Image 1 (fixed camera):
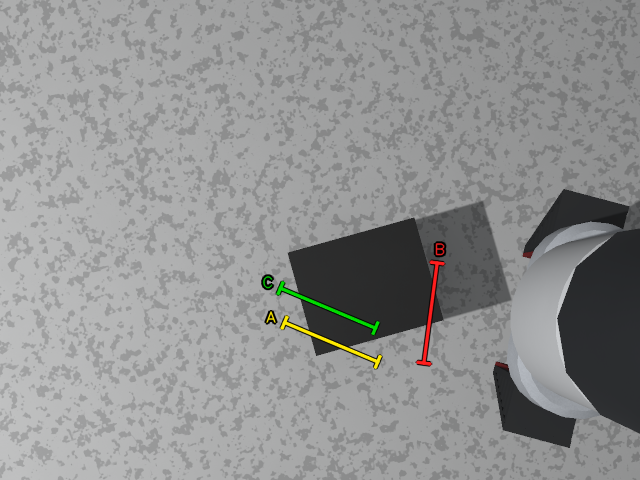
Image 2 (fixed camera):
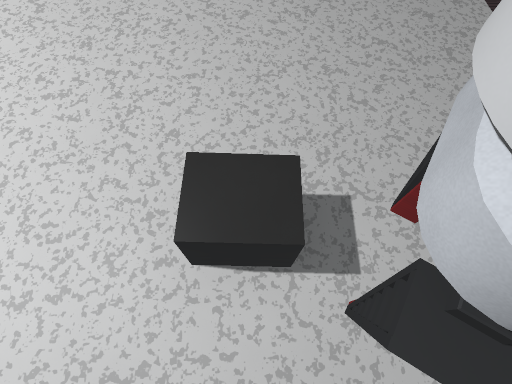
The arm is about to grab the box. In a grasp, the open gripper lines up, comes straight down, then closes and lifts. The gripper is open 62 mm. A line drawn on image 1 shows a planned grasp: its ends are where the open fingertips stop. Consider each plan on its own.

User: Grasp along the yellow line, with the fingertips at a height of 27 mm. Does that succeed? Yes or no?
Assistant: No

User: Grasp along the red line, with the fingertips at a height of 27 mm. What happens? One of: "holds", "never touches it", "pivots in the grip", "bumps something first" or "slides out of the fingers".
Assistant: slides out of the fingers
